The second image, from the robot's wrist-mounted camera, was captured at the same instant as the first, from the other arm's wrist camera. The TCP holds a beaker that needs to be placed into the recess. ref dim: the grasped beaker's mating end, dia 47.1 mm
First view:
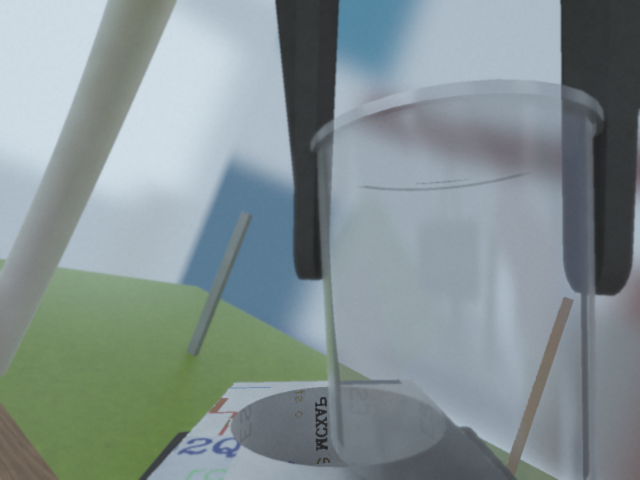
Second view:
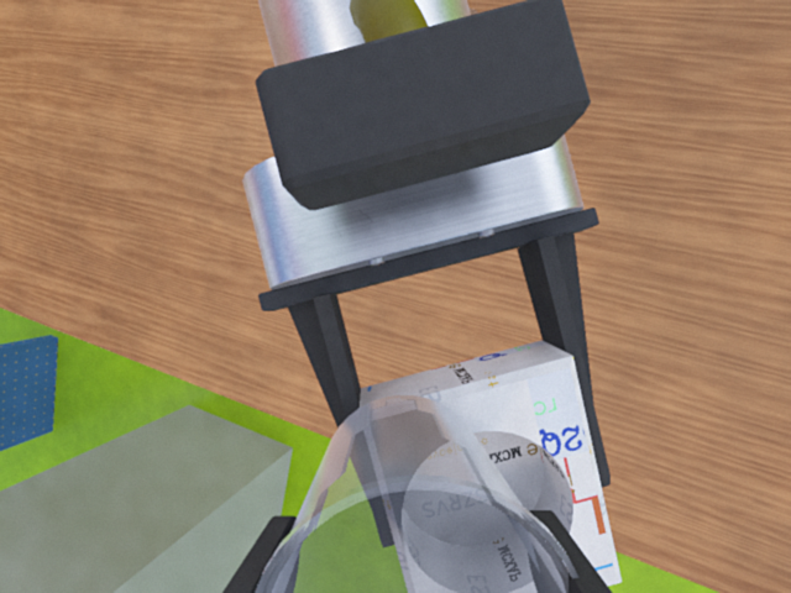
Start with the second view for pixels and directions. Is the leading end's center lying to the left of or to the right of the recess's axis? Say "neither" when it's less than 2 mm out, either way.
left
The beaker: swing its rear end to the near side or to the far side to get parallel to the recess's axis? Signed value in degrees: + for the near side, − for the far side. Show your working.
If it were straight, the beaker would be seen about 28° from end-on
It's seen about 26° from end-on
Its rear end leans 28 - 26 = 2° to the near side, so its leading end points to the far side
Final answer: -2
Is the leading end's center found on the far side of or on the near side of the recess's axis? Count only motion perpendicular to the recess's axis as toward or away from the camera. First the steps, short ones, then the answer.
The second view: leading end at (403, 473), recess at (488, 514)
The first view: leading end at (448, 437), recess at (336, 415)
Let g be the gap along the axis, d the offset away from the second view's camera, and s the offset to the right in the second view
s ≈ -20.6 mm
In the second view it looks -18.9 mm out along the axis: 0.57 g + 0.82 d + 0.1 s = -18.9
In the first view it looks -4.1 mm out along the axis: 0.95 g + 0.32 d - 0.02 s = -4.1
Solving: g = 2.8 mm, d = -22.5 mm
Final answer: near side
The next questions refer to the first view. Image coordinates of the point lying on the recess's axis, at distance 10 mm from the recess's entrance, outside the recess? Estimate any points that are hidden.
(335, 375)
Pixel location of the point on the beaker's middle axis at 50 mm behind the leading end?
(440, 192)
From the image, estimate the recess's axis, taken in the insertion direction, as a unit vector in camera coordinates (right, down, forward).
[0.02, 0.99, -0.13]
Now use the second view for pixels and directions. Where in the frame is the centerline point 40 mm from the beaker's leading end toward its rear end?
(412, 566)
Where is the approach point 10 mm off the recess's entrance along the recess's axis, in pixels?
(497, 535)
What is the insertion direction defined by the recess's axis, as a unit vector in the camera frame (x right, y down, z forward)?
[-0.05, -0.09, 0.99]
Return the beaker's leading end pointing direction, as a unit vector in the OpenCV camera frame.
[-0.03, -0.08, 1.00]
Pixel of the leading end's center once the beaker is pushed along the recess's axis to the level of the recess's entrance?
(402, 468)
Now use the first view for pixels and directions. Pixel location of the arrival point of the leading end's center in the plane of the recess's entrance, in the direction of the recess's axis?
(449, 452)
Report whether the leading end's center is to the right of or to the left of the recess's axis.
right
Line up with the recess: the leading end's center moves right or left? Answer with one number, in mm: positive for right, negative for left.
-24.8
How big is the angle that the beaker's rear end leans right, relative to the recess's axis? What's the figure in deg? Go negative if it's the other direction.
1
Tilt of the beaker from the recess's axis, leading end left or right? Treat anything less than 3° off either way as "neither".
neither
